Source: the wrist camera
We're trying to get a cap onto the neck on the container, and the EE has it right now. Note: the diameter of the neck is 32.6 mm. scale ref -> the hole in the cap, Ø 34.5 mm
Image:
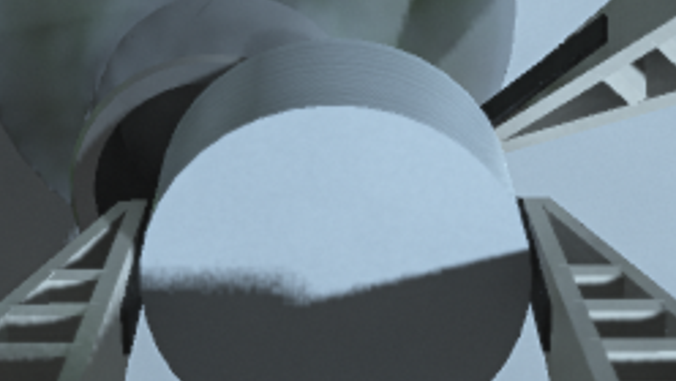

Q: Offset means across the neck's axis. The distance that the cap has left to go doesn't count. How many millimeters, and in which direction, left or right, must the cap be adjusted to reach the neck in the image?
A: 13.1 mm, left
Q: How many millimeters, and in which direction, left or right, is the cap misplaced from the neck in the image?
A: 13.1 mm, right
